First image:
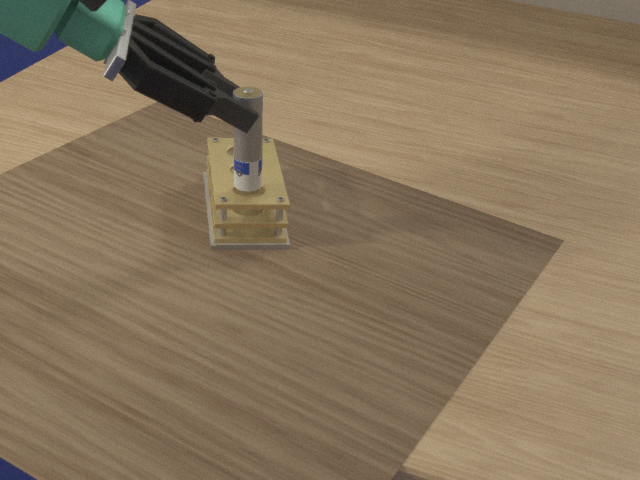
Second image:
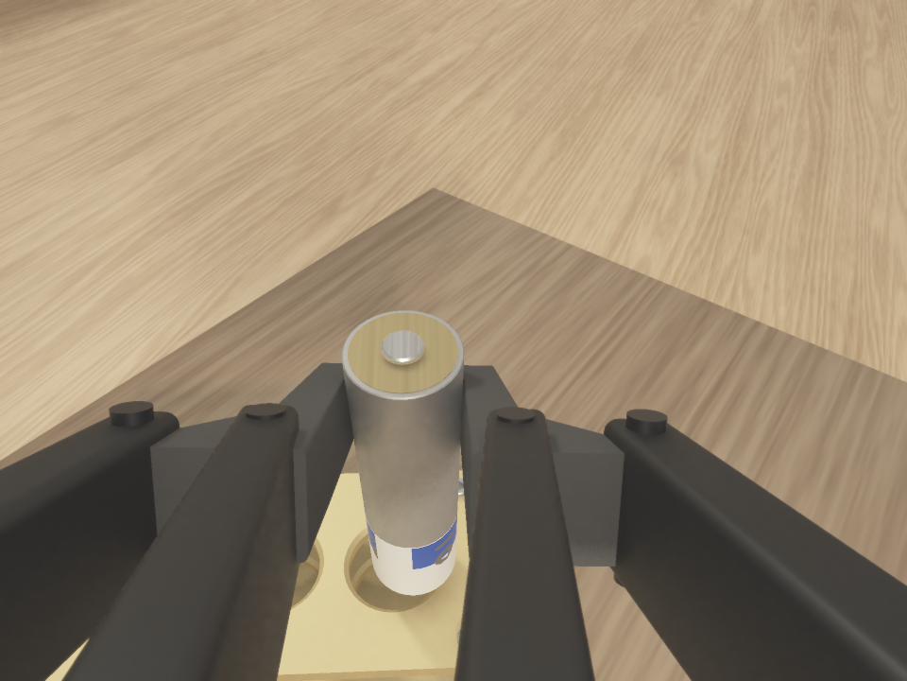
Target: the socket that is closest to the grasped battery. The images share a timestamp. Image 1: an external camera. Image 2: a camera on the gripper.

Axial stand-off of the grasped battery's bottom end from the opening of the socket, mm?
5.1 mm
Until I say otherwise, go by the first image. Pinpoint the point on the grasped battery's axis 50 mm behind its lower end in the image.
(248, 114)
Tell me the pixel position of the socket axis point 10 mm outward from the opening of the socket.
(249, 175)
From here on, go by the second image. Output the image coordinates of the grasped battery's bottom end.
(414, 555)
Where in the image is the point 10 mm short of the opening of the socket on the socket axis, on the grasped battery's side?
(393, 539)
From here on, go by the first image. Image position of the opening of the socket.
(248, 188)
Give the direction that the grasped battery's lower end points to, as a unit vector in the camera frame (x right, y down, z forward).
[-0.04, 0.85, 0.53]
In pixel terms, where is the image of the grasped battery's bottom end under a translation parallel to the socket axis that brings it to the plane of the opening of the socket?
(247, 191)
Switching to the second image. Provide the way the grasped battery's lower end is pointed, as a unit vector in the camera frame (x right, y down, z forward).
[-0.02, 0.70, 0.71]
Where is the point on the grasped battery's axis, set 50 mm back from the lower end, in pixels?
(406, 413)
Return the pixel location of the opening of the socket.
(394, 562)
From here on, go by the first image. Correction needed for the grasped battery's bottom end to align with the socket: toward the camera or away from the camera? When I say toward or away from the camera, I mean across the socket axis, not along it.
away
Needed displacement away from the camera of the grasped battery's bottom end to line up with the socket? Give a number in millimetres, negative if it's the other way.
4.5
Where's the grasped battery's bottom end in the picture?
(248, 185)
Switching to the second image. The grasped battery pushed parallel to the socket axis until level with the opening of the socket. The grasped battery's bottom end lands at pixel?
(414, 566)
